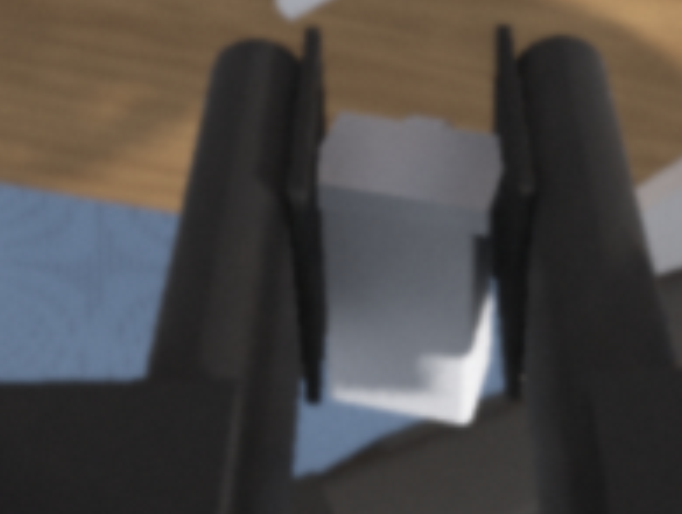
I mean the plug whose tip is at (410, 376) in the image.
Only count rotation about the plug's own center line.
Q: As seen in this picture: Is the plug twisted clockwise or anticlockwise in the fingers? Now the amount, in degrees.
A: Clockwise, 15 degrees
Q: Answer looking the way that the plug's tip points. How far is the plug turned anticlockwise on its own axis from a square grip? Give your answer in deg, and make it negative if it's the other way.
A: -15
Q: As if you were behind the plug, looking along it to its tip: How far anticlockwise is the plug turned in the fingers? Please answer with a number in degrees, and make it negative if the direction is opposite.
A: -15
